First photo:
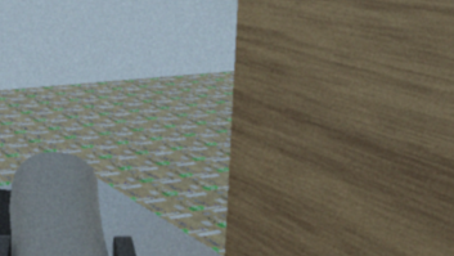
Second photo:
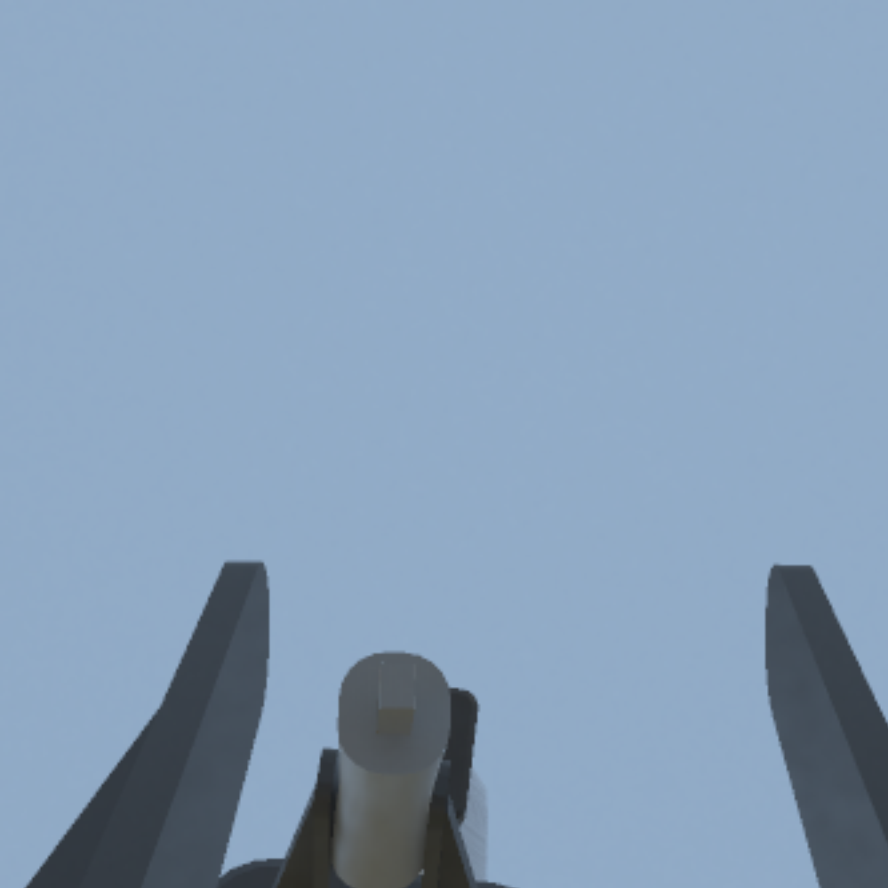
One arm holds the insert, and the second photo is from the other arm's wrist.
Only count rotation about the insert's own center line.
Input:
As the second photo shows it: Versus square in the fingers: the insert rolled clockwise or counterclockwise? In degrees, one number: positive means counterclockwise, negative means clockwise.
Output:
5
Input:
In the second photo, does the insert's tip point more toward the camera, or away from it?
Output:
toward
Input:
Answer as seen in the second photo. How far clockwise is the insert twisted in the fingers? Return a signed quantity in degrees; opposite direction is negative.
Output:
-5
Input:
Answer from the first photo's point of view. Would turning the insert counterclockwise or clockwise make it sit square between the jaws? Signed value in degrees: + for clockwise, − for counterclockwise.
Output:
-5
